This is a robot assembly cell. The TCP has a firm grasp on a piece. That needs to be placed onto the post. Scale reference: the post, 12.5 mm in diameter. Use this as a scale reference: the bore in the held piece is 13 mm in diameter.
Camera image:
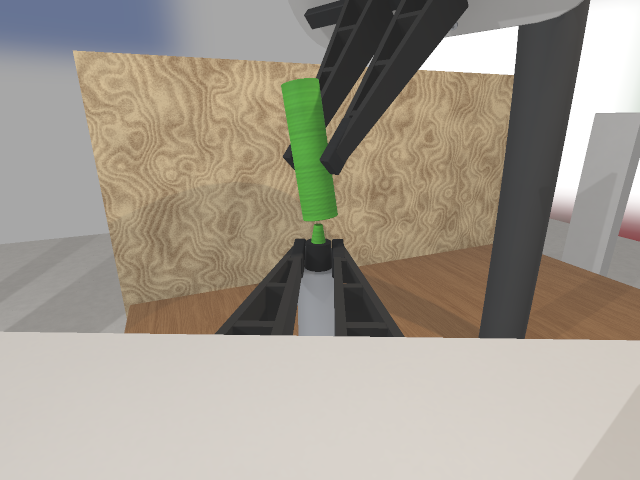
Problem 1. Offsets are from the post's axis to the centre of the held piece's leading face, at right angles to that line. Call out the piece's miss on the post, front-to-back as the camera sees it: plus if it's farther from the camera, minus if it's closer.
+3.5 mm

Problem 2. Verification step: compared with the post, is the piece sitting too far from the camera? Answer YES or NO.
YES

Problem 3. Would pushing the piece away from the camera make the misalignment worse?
Yes

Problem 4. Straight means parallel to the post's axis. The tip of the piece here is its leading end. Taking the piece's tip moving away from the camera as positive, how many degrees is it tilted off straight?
-6°

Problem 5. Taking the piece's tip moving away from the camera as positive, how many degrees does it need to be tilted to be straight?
6°

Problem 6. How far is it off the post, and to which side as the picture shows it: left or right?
1.0 mm to the right

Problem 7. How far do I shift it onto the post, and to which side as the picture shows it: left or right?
1.0 mm to the left

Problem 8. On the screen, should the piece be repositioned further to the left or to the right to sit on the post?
It should be repositioned further to the left.

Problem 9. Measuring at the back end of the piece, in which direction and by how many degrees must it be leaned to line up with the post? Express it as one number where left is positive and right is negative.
-8°

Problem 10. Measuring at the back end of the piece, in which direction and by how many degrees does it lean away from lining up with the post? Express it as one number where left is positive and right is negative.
+8°

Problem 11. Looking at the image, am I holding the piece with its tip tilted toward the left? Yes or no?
No
